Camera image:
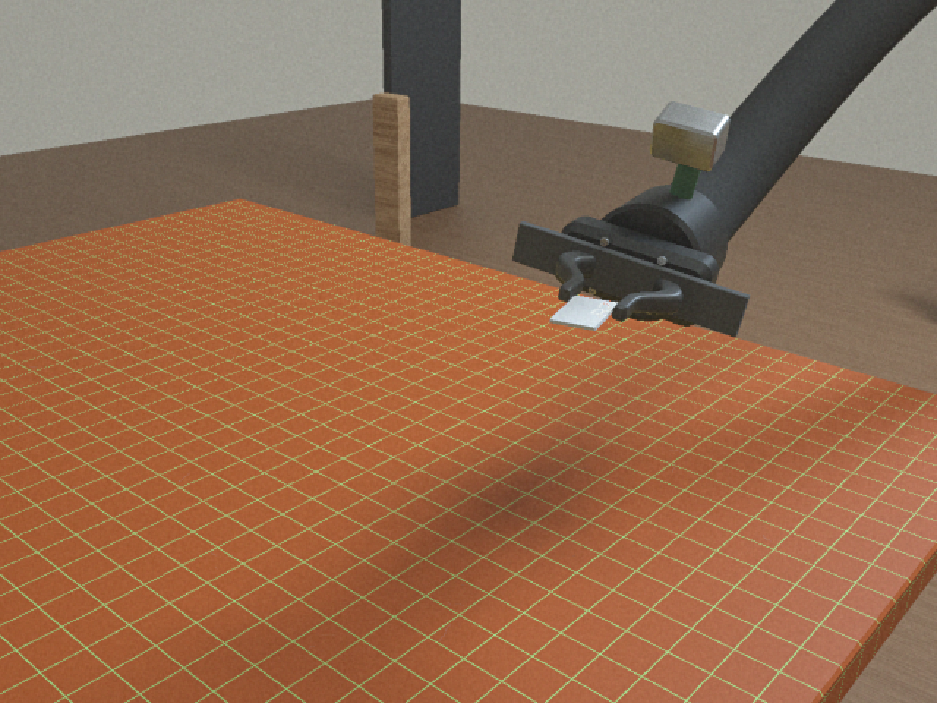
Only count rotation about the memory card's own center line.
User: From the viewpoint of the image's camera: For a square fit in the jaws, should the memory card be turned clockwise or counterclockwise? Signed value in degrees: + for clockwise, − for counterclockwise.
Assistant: 10.4
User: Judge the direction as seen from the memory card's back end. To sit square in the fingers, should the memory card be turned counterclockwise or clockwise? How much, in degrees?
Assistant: 10.4 deg counterclockwise
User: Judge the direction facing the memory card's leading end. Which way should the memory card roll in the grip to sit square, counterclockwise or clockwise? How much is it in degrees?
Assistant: 10.4 deg clockwise
